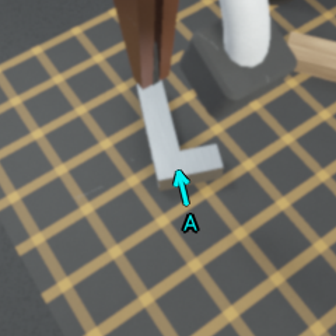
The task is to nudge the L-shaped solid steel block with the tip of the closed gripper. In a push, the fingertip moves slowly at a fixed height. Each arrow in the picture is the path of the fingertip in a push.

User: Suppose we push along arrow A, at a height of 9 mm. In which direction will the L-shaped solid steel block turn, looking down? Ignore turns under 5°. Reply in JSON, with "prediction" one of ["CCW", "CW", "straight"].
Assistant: {"prediction": "straight"}
